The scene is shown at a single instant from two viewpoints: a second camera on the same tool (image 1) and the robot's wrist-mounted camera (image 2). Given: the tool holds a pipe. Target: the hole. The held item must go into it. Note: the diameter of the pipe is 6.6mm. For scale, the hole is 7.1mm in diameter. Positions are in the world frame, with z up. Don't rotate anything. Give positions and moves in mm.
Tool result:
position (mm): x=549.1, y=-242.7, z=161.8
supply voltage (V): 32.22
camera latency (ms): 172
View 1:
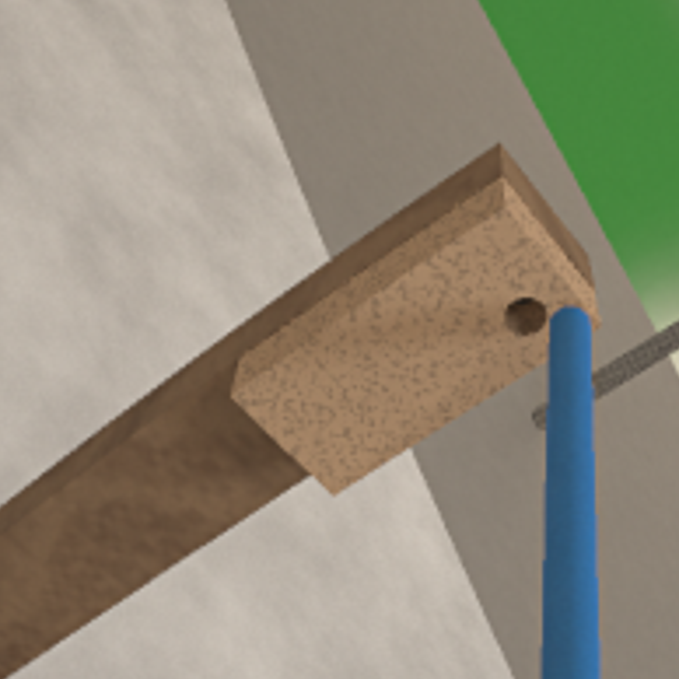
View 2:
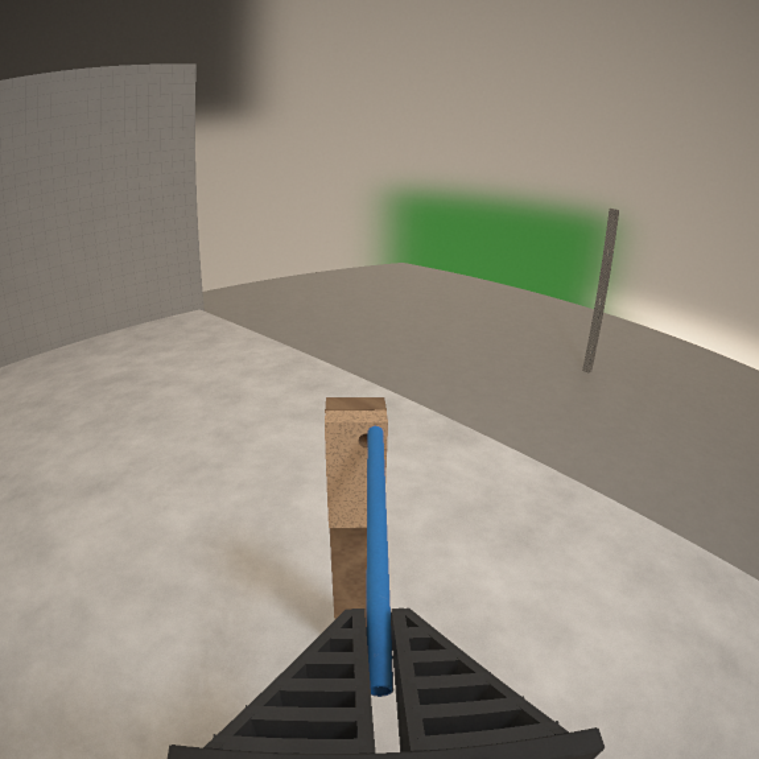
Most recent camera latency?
172 ms
